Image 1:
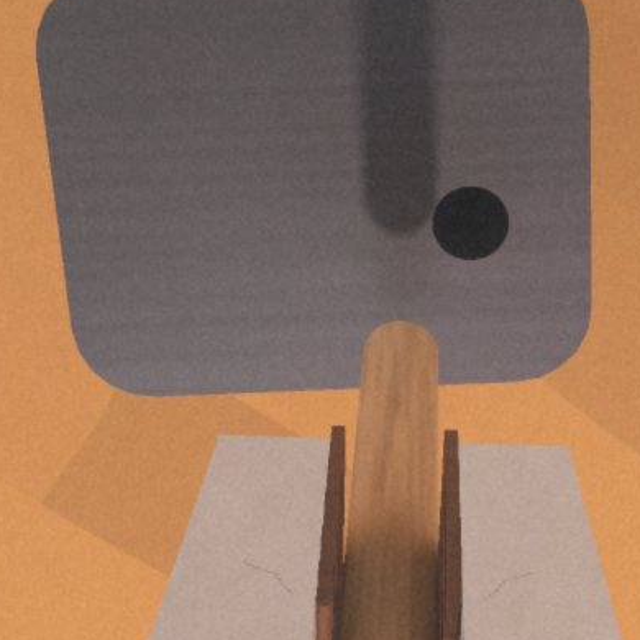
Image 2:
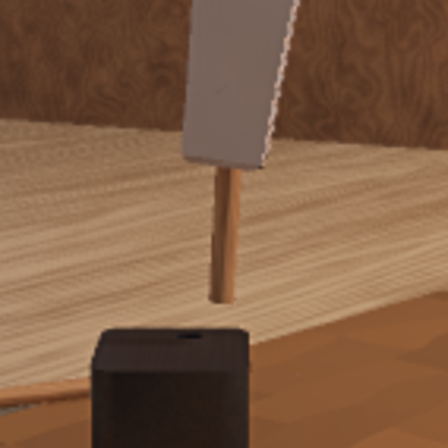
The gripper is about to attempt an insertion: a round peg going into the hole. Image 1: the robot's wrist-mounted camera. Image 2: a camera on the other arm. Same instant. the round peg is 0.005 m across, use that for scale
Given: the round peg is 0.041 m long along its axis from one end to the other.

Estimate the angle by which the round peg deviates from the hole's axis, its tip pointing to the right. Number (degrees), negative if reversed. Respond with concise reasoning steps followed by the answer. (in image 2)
Tip at [221, 301]
20 mm back along its center line: [227, 199]
If it were straight, that would be at [221, 199]
The difference has a component of 5.4 px to the right
At about 5.2 px/mm, that's 5.4 / 5.2 = 1.0 mm
Its tail end leans asin(1.0 / 20) = 3° that way, so its tip points to the left
Answer: -3

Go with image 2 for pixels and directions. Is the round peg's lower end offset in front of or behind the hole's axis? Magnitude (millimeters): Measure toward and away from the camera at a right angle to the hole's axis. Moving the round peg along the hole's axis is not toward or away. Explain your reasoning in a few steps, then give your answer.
Image 2: tip at [221, 301], hole at [189, 336]
Image 1: tip at [400, 355], hole at [470, 223]
Let g be the gap along the axis, d the offset away from image 2's camera, and s the offset to the right in image 2
s ≈ 6.3 mm
In image 2 it looks 6.8 mm out along the axis: 0.97 g + 0.23 d = 6.8
In image 1 it looks -5.4 mm across the axis (right is positive): 1.0 d - 0.03 s = -5.4
Solving: g = 8.2 mm, d = -5.2 mm
Answer: in front, 5.2 mm

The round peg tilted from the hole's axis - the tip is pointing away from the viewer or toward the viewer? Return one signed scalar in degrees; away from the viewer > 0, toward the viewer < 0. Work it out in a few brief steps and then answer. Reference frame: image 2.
If it were straight, the round peg would be seen about 78° from end-on
It's seen about 77° from end-on
Its tail end leans 78 - 77 = 1° toward the viewer, so its tip points away from the viewer
Answer: 1
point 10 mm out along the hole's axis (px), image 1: [474, 269]
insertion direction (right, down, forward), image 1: [-0.02, -0.40, 0.92]
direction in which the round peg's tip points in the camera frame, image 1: [-0.01, -0.45, 0.89]
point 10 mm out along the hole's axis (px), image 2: [189, 287]
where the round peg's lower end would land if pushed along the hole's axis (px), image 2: [221, 341]
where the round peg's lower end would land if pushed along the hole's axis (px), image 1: [401, 313]
